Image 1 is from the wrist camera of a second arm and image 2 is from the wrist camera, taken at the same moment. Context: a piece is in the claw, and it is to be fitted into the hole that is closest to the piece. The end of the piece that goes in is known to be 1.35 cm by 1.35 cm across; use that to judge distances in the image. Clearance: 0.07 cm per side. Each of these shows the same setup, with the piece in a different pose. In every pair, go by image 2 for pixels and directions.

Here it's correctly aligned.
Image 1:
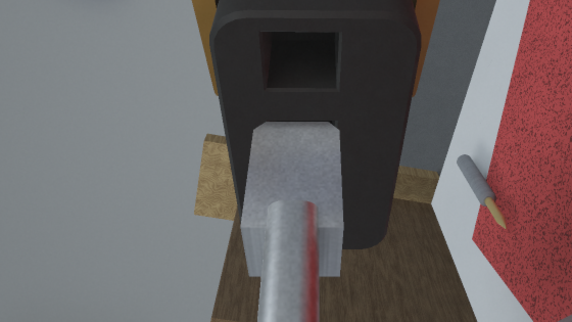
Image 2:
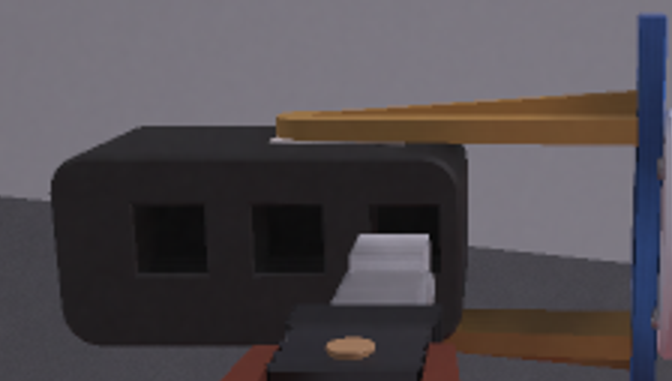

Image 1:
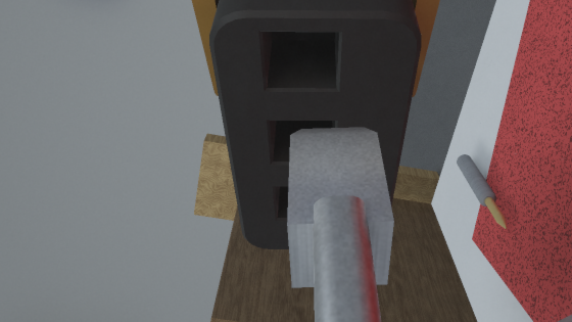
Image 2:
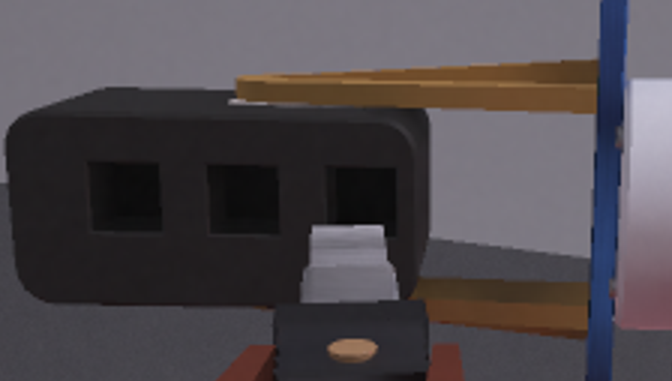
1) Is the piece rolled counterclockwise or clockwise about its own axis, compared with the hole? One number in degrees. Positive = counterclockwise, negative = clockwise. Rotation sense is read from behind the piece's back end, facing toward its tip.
1
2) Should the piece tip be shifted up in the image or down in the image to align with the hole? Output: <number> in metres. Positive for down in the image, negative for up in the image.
-0.0059
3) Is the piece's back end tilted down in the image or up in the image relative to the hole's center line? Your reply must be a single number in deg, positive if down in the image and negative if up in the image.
2
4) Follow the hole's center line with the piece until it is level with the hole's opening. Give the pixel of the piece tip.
(361, 229)
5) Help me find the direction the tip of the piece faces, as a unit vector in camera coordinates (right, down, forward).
[-0.15, -0.29, 0.95]

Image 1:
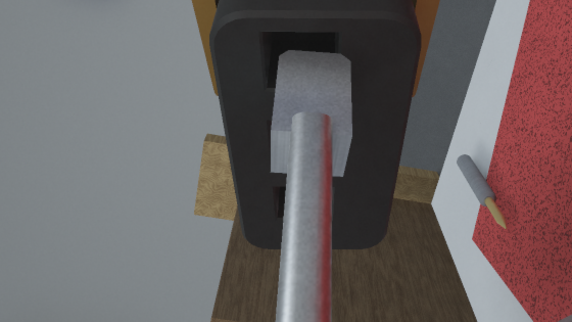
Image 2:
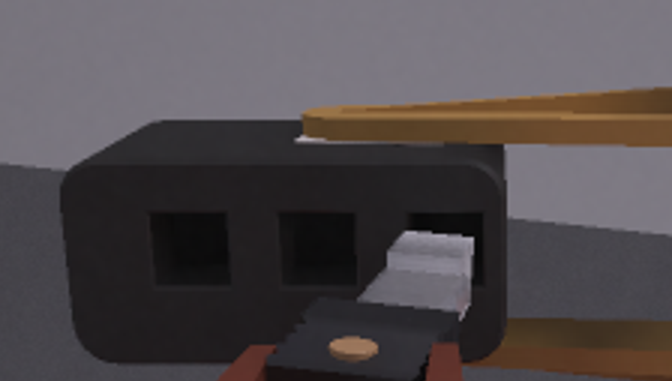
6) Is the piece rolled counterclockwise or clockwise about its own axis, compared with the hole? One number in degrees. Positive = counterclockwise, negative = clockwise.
-4
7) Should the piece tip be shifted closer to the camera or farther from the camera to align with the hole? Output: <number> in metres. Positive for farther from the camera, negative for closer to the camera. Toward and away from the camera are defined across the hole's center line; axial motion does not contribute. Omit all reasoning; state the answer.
-0.0025
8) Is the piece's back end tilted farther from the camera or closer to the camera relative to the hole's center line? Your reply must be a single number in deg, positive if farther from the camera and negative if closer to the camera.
0
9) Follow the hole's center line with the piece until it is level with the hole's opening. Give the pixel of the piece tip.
(440, 262)
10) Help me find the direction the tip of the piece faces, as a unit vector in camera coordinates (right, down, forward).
[0.10, -0.26, 0.96]

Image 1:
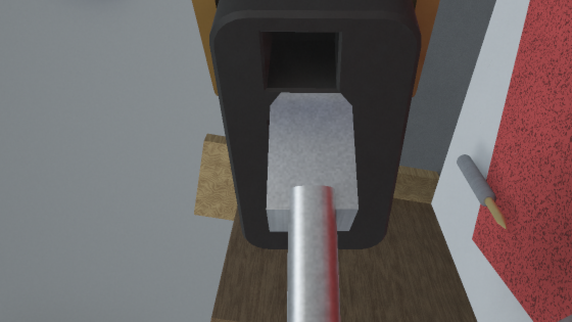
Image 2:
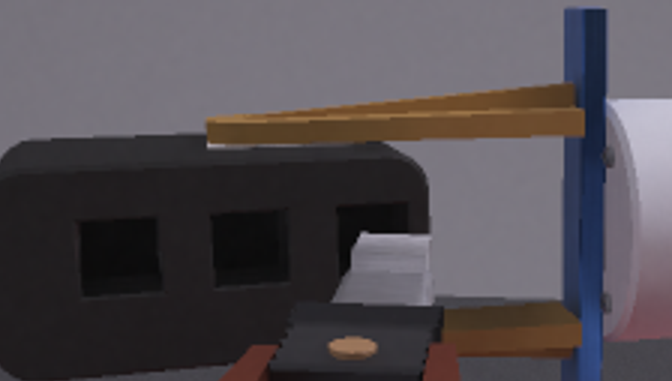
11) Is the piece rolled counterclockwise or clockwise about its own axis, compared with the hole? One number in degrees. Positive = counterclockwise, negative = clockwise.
-2
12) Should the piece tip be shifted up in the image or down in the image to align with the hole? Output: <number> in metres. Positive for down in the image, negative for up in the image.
-0.0019
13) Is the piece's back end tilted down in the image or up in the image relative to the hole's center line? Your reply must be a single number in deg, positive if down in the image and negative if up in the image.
1
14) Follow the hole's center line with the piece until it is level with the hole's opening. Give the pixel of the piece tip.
(382, 249)
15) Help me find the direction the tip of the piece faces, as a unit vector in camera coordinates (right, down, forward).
[-0.02, -0.26, 0.96]

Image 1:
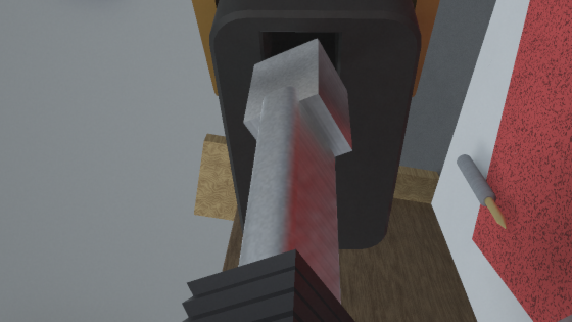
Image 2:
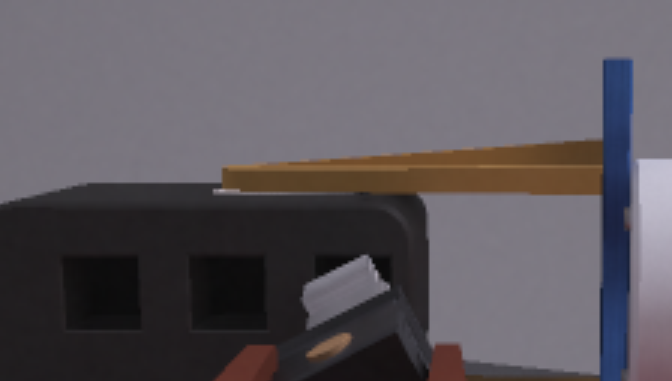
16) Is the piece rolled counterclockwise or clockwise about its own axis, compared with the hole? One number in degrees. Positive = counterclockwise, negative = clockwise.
26
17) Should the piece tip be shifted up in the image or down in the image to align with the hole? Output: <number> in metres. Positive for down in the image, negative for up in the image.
-0.0002
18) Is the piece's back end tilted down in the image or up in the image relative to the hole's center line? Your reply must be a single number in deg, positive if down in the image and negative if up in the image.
0
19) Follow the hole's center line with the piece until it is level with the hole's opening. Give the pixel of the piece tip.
(353, 294)
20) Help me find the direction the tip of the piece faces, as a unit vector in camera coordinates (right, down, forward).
[-0.14, -0.17, 0.98]

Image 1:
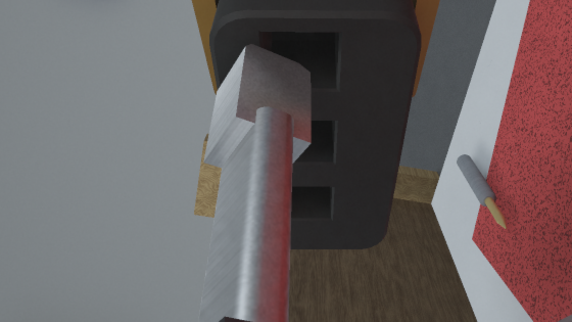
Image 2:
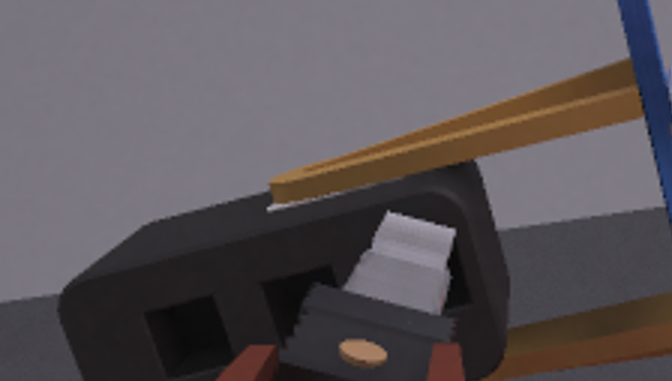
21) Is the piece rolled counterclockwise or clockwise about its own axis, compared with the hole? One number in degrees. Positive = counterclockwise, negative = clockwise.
-30
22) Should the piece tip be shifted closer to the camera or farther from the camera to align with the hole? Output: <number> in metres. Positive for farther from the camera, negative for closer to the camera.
0.0062
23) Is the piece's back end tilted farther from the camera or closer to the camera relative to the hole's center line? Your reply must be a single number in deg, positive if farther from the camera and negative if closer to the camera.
2
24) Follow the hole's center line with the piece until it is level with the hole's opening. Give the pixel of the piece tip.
(417, 244)
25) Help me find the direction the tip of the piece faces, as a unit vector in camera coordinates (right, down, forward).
[0.03, -0.31, 0.95]
